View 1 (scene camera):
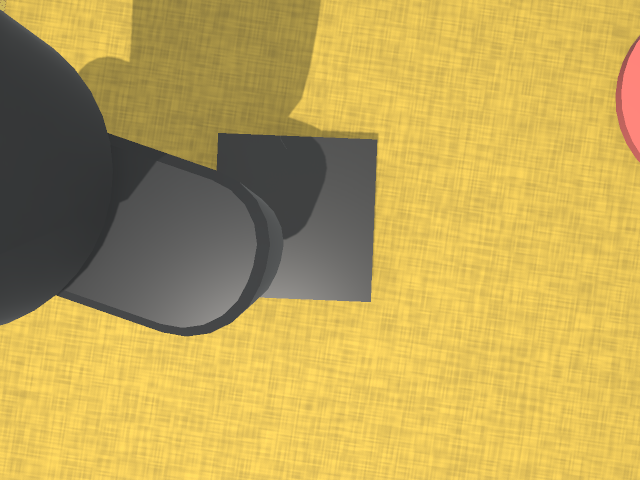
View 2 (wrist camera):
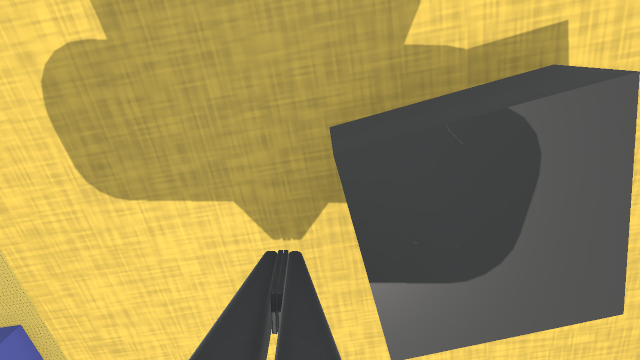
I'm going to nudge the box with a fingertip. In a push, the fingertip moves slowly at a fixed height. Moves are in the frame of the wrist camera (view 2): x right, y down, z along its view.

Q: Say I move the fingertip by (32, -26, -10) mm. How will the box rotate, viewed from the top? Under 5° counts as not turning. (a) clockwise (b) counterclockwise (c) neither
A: a
